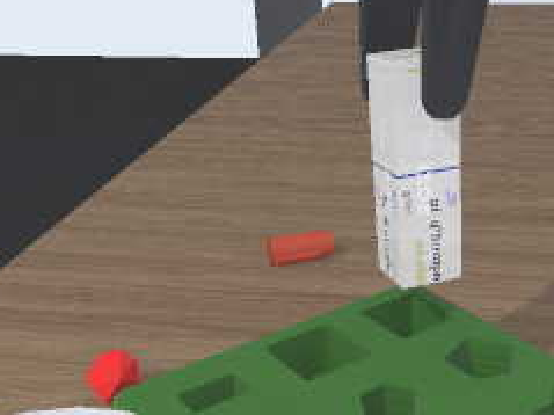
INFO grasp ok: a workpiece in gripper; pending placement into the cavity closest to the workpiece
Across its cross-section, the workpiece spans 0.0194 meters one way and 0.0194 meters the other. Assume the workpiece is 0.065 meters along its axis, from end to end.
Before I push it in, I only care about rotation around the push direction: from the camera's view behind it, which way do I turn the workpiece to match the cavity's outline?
Counterclockwise
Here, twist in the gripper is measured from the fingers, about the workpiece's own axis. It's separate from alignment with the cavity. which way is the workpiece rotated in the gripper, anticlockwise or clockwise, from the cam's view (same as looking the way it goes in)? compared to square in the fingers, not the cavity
clockwise
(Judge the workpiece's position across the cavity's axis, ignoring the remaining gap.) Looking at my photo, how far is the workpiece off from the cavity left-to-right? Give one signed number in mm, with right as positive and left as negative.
+3 mm
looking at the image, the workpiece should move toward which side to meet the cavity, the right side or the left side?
the left side
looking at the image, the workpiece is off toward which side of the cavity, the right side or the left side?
the right side
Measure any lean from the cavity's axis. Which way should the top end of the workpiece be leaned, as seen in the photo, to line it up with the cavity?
Right
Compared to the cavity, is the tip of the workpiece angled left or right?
Right.
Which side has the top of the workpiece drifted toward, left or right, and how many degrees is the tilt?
Left, 3.2°
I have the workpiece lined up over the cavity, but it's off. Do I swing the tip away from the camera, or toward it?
Away from the camera.
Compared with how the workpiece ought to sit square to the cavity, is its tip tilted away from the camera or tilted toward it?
Toward it
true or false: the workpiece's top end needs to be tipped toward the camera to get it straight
true
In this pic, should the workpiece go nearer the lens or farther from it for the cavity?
Nearer
